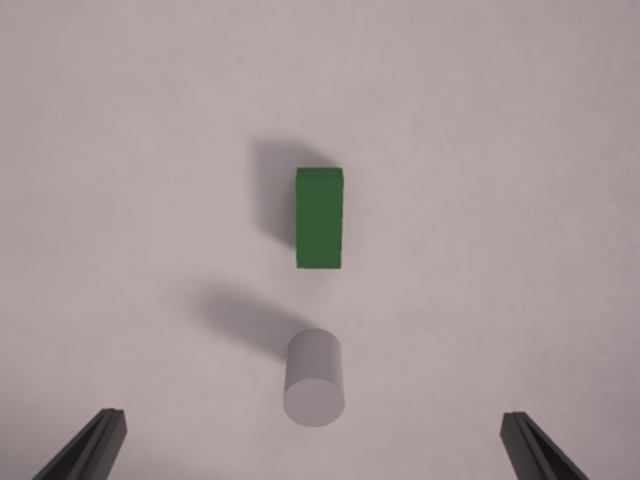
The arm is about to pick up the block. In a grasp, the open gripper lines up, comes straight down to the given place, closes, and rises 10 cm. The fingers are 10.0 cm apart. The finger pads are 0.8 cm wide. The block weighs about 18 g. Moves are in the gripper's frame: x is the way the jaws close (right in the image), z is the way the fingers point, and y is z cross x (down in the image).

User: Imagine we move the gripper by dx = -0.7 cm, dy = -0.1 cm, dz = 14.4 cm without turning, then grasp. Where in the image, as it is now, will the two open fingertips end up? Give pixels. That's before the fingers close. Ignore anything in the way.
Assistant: (204, 214) and (401, 216)

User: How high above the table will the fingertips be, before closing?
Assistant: 0.5 cm

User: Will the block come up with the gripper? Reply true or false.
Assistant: true

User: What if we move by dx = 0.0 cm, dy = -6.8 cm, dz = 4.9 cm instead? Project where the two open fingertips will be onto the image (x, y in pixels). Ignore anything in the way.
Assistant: (148, 124) and (484, 128)

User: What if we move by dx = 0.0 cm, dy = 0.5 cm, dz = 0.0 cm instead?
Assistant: (128, 433) and (498, 436)
